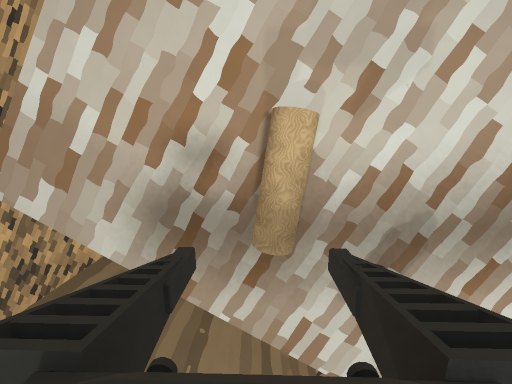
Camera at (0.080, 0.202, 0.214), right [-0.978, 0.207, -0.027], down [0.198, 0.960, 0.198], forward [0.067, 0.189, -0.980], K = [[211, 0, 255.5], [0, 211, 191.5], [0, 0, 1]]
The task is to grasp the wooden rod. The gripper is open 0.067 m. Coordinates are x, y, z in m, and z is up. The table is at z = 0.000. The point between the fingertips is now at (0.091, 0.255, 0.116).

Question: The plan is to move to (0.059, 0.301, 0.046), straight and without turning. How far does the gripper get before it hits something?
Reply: All the way

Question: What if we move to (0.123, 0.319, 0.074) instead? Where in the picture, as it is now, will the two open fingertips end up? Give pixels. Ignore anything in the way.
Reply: (195, 312) and (282, 313)

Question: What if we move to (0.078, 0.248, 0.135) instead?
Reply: (209, 260) and (374, 261)

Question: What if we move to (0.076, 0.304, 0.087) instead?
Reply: (249, 296) and (348, 298)
